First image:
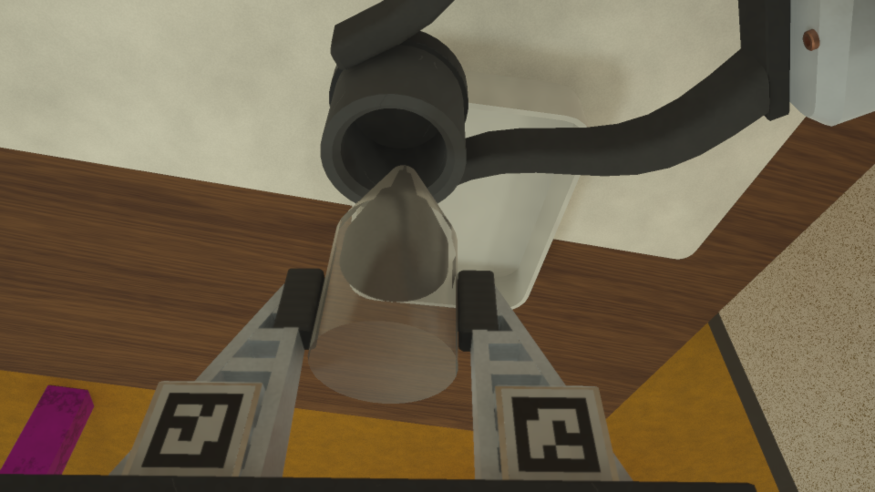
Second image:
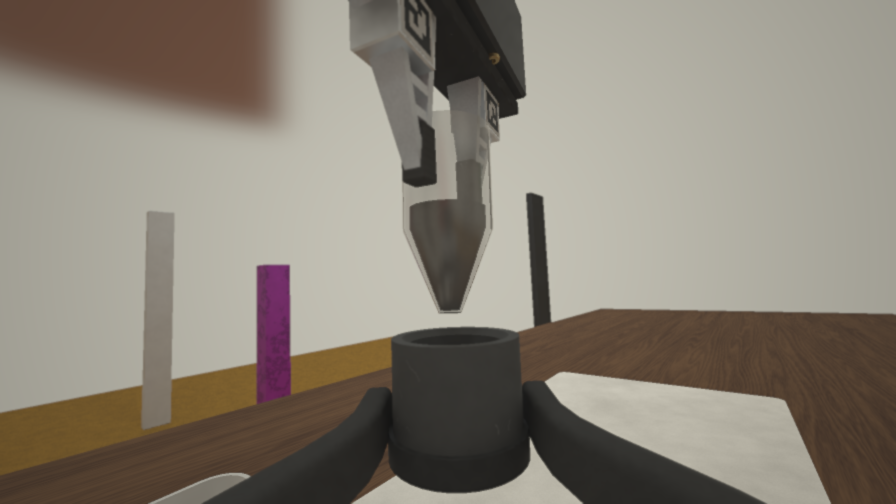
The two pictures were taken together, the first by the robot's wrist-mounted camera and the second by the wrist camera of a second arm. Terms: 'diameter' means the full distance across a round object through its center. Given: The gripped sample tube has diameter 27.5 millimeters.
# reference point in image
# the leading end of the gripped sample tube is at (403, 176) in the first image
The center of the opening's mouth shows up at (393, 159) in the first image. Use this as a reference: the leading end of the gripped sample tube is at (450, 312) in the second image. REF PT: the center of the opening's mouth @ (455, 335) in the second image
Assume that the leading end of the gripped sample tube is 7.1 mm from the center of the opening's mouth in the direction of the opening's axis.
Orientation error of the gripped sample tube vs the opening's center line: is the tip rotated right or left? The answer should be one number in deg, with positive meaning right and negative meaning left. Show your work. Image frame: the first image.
Tip at (403, 176)
50 mm back along its center line: (386, 337)
If it were straight, that would be at (391, 337)
The difference has a component of 5.2 px left
At about 5.23 px/mm, that's 5.2 / 5.23 = 1.0 mm
Its rear end leans asin(1.0 / 50) = 1° that way, so its tip points right
Answer: 1
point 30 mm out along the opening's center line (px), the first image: (385, 238)
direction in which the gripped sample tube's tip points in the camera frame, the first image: [0.03, -0.71, 0.70]
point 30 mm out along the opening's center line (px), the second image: (451, 237)
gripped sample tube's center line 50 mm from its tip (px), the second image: (445, 151)
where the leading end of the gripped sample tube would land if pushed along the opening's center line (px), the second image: (450, 336)
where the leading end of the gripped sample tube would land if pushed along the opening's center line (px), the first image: (405, 159)

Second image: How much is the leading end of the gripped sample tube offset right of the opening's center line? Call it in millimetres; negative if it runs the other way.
-1.2

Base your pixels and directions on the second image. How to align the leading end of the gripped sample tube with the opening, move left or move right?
right

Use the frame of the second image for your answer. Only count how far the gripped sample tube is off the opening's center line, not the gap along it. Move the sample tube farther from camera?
Yes
